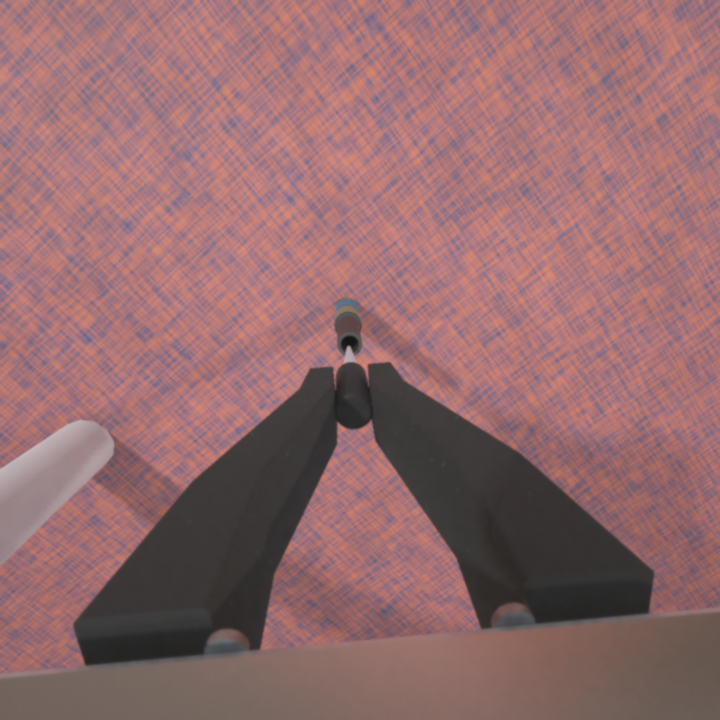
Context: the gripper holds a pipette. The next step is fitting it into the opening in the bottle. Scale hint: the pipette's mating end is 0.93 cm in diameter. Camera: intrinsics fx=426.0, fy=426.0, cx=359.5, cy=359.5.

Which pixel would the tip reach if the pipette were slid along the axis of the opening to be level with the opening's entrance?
[348, 344]
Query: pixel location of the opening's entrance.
[349, 344]
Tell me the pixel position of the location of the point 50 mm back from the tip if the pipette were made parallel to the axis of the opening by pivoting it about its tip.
[350, 373]
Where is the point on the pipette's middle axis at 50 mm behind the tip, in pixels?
[350, 373]
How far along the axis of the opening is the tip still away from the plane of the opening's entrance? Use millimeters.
Unclear from nearly end-on: about 0 to 22 mm. A look from the side would help.
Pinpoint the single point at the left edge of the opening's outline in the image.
[340, 344]
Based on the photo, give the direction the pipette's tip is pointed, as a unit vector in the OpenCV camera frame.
[-0.04, -0.27, 0.96]
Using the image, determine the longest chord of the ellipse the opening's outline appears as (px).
18 px
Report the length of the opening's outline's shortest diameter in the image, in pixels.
18 px
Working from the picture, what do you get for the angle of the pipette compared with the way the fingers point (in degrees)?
0 degrees
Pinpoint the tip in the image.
[348, 347]
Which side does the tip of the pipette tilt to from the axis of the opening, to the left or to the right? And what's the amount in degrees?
0 degrees
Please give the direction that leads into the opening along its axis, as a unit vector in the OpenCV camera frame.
[-0.04, -0.26, 0.96]
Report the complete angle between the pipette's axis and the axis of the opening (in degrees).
0 degrees
